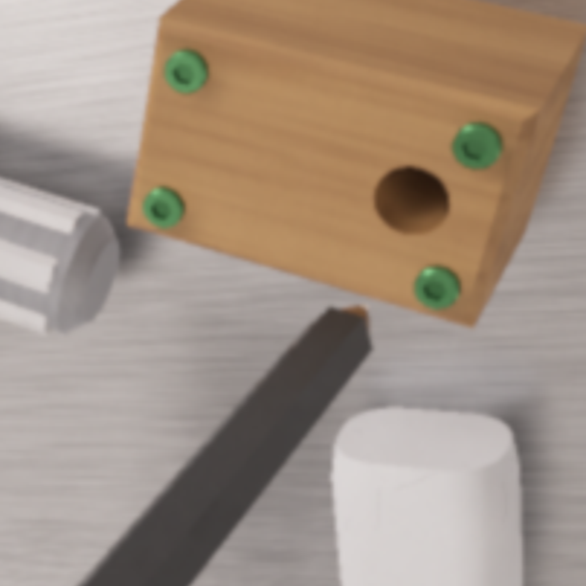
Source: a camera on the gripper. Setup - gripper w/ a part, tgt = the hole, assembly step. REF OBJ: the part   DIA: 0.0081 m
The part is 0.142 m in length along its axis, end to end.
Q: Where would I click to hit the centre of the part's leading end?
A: [365, 307]
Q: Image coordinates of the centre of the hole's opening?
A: [411, 201]
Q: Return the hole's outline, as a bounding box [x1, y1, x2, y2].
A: [373, 166, 450, 235]
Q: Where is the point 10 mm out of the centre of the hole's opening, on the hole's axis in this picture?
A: [389, 233]
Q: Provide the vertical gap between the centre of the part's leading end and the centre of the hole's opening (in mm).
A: 17.2
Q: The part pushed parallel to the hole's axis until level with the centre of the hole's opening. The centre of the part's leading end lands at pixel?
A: [403, 247]
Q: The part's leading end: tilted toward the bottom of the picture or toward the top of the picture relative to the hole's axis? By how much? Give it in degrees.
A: 7° down
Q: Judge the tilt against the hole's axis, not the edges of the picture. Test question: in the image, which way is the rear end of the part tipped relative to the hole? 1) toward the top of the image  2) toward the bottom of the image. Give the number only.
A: 1
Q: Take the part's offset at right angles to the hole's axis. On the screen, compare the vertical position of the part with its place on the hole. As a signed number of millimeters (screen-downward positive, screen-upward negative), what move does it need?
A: -6.6 mm
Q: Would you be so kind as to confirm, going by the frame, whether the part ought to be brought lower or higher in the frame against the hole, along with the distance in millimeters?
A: Higher, 6.6 mm
